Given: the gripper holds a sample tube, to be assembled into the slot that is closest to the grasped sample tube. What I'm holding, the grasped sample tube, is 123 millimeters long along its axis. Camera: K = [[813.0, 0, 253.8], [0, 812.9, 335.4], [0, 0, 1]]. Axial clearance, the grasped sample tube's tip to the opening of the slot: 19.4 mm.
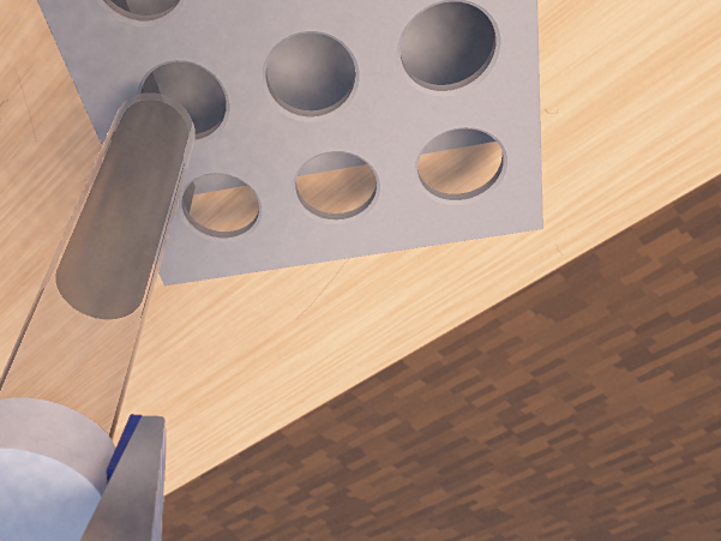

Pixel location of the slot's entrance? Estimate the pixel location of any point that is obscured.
(183, 104)
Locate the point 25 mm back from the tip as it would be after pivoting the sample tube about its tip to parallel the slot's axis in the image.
(138, 182)
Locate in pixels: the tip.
(155, 129)
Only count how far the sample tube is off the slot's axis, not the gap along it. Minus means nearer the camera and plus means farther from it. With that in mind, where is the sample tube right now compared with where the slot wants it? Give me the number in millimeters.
-1.6 mm
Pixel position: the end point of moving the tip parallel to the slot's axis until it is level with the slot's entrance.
(166, 93)
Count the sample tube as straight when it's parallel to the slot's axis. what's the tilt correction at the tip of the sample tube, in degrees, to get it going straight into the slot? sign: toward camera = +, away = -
+2°
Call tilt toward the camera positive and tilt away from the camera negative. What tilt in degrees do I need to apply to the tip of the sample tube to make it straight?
+2°
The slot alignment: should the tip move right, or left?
right
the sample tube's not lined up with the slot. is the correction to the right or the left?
to the right
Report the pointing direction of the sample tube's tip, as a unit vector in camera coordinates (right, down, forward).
[0.08, -0.67, 0.74]
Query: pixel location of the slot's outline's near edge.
(194, 66)
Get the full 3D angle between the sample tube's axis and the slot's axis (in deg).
3
